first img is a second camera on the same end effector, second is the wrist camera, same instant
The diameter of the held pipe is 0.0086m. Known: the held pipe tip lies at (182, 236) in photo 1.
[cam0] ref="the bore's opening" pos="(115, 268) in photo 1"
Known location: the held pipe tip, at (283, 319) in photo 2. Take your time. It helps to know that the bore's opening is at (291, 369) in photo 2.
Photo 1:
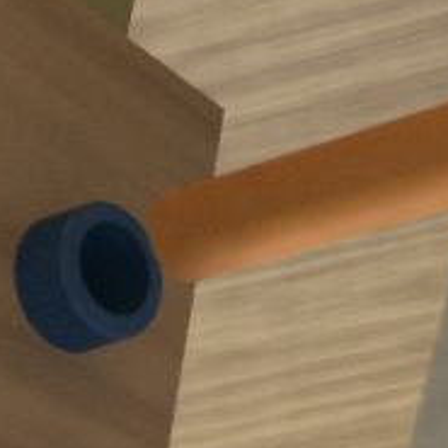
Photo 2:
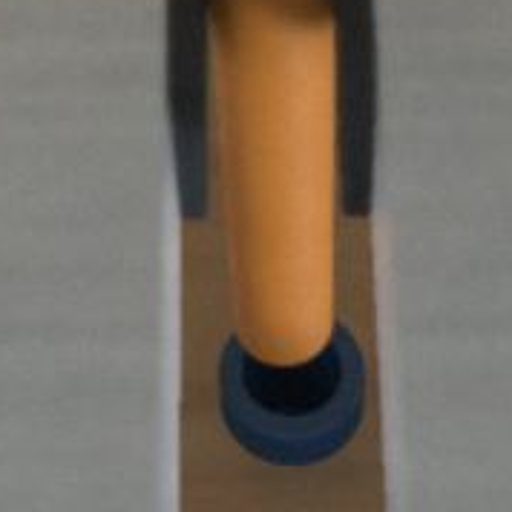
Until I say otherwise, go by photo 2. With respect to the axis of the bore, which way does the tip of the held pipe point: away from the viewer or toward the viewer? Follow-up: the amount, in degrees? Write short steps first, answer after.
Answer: If it were straight, the held pipe would be seen about 27° from end-on
It's seen about 26° from end-on
Its rear end leans 27 - 26 = 1° toward the viewer, so its tip points away from the viewer
Final answer: 1° away
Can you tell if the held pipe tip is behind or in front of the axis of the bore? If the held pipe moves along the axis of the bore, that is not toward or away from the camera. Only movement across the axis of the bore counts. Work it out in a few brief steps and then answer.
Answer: Photo 2: tip at (283, 319), bore at (291, 369)
Photo 1: tip at (182, 236), bore at (115, 268)
Let g be the gap along the axis, d the offset away from photo 2's camera, and s the offset to the right in photo 2
s ≈ -0.6 mm
In photo 2 it looks 4.3 mm out along the axis: 0.44 g + 0.9 d = 4.3
In photo 1 it looks 6.4 mm out along the axis: 0.75 g + 0.43 d + 0.49 s = 6.4
Solving: g = 8.6 mm, d = 0.6 mm
Final answer: Behind
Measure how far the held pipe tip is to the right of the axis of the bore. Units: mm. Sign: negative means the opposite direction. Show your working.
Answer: Tip at (283, 319), bore at (291, 369)
Gap along the axis ≈ 8.5 mm
Pushed straight in, it lands at (284, 363)
Its miss has a component of 6.9 px to the left
Scale that way ≈ 11.08 px/mm
Offset = 6.9 / 11.08 = 0.6 mm
Final answer: -0.6
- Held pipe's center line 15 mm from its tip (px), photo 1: (310, 197)
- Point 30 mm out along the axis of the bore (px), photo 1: (374, 183)
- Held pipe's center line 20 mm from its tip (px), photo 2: (279, 210)
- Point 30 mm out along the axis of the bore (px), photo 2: (288, 200)
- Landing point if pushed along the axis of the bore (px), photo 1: (111, 259)
